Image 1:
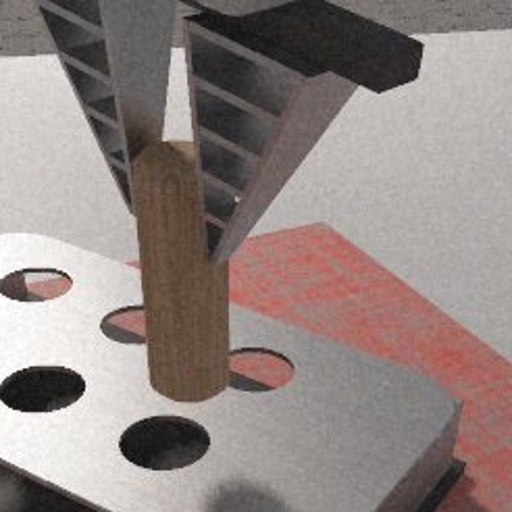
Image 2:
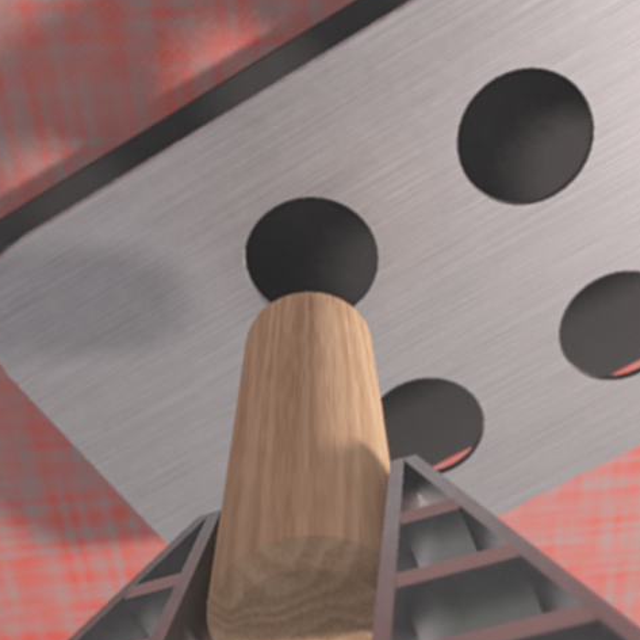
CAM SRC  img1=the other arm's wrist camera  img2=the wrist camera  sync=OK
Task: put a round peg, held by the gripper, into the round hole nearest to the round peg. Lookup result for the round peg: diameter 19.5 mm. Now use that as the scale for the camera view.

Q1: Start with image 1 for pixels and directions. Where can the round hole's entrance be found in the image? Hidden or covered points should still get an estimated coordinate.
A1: x=164, y=441

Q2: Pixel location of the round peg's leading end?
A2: x=190, y=384

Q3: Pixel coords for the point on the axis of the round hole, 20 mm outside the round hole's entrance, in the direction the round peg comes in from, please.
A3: x=160, y=375

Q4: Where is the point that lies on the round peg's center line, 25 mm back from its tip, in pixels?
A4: x=185, y=292

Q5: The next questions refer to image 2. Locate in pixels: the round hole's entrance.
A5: x=311, y=260

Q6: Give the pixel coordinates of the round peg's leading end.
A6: x=309, y=343

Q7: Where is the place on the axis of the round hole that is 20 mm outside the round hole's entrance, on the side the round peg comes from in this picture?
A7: x=312, y=313

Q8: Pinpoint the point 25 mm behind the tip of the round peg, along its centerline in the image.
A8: x=309, y=437

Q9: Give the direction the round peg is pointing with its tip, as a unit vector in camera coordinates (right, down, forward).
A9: [-0.09, -0.42, 0.90]

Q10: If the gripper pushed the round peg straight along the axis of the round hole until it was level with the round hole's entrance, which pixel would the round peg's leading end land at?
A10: x=309, y=299

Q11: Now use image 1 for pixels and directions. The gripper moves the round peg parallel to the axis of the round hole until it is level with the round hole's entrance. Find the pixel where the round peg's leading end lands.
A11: x=192, y=435

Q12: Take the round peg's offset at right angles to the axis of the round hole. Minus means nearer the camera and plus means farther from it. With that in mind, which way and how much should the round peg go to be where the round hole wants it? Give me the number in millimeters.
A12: -2.0 mm

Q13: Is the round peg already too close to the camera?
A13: No

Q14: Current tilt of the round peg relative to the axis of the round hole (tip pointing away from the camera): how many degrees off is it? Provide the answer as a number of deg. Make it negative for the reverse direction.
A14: 0

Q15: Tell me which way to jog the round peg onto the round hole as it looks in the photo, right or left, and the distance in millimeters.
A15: Left, 7.1 millimeters

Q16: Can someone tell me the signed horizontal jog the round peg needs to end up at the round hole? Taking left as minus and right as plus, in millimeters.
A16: -7.1 mm
